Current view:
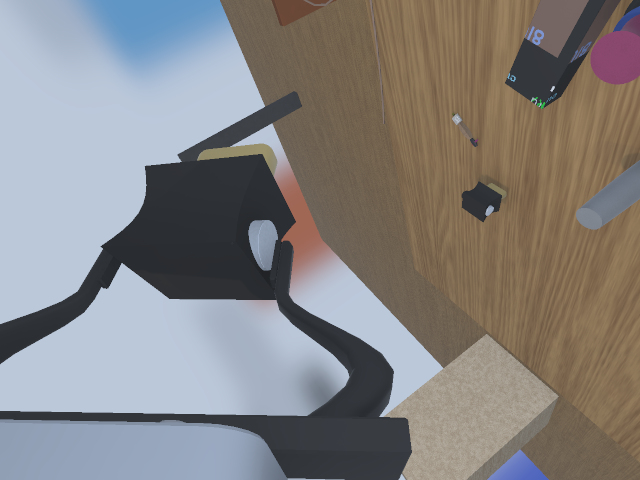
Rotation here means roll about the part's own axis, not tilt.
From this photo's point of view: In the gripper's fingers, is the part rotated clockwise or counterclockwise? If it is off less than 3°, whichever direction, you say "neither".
counterclockwise
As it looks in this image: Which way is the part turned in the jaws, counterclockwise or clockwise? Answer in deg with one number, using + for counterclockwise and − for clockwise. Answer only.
11
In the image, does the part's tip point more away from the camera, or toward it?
away
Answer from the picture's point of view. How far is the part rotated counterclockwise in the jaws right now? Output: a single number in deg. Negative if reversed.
11
